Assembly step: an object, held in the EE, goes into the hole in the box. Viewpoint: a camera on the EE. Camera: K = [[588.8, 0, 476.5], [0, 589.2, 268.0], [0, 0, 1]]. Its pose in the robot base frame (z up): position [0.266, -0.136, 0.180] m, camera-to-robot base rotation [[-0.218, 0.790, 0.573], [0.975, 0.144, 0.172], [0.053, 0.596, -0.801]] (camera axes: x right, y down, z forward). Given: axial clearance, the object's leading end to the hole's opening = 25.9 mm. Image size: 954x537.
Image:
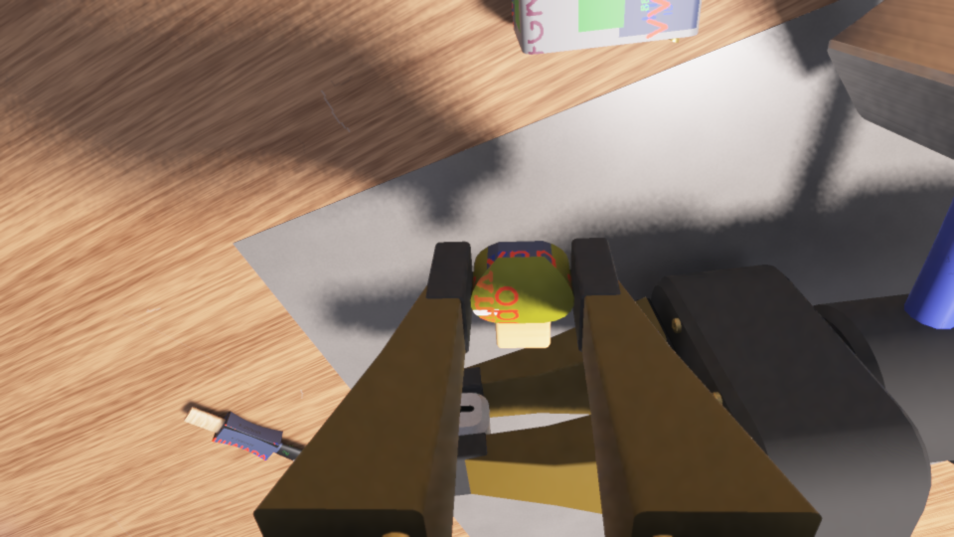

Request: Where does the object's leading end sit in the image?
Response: [523, 345]

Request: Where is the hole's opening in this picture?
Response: [449, 409]

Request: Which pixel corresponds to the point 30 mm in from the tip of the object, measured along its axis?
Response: [521, 259]

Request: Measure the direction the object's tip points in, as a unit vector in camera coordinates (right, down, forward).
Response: [0.06, 0.83, 0.55]

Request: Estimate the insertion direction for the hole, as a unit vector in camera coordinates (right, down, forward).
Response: [0.06, 0.83, 0.55]

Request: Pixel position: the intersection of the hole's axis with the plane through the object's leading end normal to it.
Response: [441, 348]

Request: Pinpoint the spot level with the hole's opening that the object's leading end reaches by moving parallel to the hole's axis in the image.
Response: [524, 406]

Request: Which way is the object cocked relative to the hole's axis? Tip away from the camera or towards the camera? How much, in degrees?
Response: 0°

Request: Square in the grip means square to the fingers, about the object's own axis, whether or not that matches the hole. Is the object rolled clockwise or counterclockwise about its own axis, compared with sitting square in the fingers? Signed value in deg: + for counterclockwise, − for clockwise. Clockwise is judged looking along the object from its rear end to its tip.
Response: 0

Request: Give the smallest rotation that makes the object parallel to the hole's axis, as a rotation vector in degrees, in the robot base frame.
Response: [0, 0, 0]

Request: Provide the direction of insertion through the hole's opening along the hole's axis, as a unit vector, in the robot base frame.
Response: [0.96, 0.27, 0.05]

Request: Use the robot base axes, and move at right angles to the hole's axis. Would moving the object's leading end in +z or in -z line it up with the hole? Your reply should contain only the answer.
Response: -z

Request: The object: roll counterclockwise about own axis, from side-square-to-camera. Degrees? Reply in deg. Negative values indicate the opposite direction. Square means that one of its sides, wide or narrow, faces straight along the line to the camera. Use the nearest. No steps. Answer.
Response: 0

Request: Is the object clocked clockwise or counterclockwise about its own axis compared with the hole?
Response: Clockwise

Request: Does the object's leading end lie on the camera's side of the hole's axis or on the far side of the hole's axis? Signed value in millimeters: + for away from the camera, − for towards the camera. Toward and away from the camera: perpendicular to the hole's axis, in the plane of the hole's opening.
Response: -1.1

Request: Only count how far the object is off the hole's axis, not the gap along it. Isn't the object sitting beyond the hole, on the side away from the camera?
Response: No
